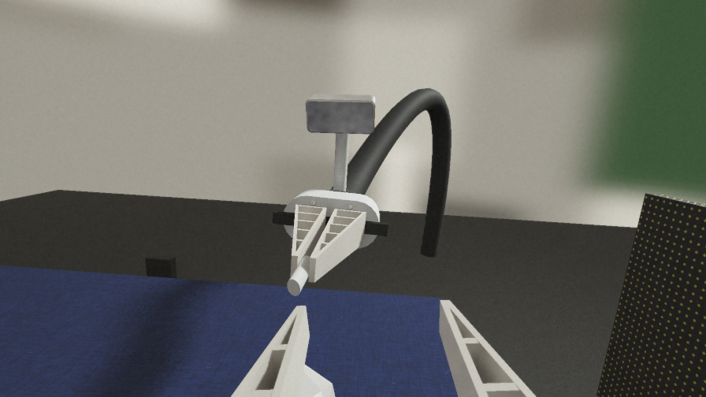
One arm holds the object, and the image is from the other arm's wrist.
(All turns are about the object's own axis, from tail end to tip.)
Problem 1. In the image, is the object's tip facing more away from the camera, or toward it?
Toward
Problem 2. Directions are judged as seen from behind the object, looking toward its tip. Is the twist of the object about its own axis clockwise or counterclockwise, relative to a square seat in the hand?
Clockwise
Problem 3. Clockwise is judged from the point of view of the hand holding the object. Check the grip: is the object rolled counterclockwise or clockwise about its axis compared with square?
Clockwise
